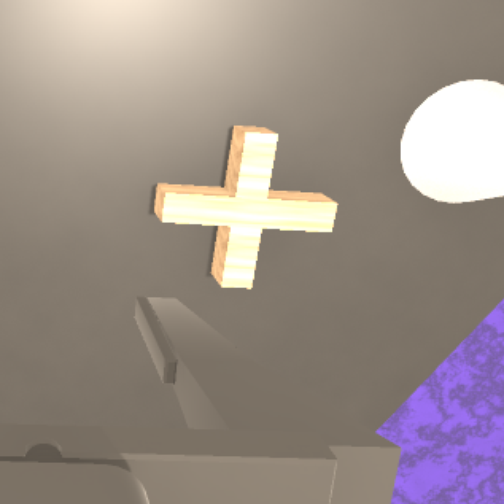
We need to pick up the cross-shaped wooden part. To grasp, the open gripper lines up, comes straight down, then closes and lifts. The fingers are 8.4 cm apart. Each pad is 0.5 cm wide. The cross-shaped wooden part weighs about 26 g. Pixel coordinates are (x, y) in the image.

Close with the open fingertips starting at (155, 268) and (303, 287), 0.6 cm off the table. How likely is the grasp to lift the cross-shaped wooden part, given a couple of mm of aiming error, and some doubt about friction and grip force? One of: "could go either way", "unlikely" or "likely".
could go either way
